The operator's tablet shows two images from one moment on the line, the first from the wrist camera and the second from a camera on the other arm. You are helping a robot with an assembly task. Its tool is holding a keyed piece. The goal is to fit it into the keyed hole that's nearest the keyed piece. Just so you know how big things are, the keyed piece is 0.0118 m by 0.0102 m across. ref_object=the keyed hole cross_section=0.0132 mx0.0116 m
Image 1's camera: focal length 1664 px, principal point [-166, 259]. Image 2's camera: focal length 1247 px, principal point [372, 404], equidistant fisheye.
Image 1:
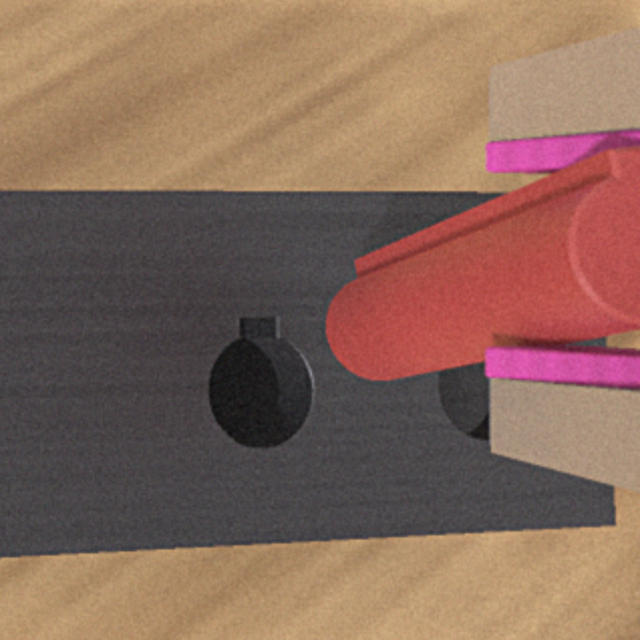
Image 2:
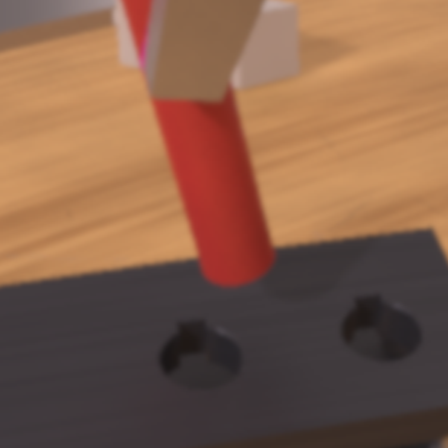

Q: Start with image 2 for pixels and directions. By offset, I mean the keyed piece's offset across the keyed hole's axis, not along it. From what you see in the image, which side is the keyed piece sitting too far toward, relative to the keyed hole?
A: The right

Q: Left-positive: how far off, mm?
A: -4.9 mm

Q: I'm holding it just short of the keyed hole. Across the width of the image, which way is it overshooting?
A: To the right.

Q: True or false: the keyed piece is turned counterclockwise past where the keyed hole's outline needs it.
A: True

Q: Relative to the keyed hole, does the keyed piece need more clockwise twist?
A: Yes.

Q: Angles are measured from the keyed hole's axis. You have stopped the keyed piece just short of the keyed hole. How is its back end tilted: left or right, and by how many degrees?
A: Left, 14°

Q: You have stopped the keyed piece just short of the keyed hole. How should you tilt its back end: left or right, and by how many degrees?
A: Right, 14°

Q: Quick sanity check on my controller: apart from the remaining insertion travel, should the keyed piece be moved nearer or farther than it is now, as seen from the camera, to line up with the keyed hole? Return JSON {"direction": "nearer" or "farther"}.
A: {"direction": "nearer"}

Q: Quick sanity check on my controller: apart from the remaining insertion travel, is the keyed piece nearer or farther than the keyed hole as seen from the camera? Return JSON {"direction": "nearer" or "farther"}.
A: {"direction": "farther"}

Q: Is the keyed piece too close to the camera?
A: No.

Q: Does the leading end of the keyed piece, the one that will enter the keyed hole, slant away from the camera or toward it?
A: toward
